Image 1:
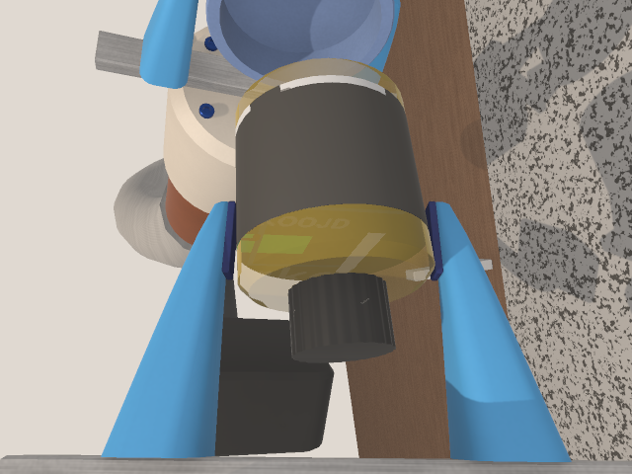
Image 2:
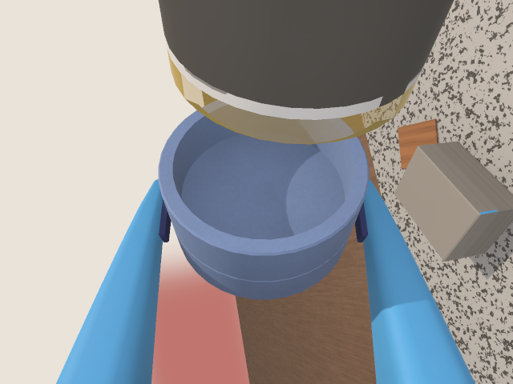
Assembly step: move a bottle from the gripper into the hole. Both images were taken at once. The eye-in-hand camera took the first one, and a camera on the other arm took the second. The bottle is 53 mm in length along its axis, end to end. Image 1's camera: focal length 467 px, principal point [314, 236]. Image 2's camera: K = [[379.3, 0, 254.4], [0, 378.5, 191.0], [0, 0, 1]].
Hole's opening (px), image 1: [301, 25]
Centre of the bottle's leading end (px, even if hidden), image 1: [318, 114]
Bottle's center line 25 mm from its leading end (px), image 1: [329, 212]
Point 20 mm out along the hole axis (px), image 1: [302, 90]
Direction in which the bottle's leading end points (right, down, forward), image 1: [-0.08, -0.91, 0.41]
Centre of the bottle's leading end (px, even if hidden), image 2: [290, 67]
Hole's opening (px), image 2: [263, 159]
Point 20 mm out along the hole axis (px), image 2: [263, 84]
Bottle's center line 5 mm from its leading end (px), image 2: [293, 39]
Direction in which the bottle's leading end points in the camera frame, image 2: [-0.03, 0.59, 0.81]
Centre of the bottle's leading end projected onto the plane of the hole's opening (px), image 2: [282, 165]
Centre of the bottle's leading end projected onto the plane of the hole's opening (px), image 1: [315, 34]
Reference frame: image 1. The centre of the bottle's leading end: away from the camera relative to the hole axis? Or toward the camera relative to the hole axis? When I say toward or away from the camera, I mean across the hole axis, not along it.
Away
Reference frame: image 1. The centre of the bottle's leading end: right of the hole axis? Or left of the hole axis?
Right
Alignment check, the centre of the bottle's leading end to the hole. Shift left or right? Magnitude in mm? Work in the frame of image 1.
Left, 3.4 mm
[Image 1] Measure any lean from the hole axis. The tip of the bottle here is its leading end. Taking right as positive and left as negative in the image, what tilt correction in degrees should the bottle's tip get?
3°
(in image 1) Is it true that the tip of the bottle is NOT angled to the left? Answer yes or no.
no
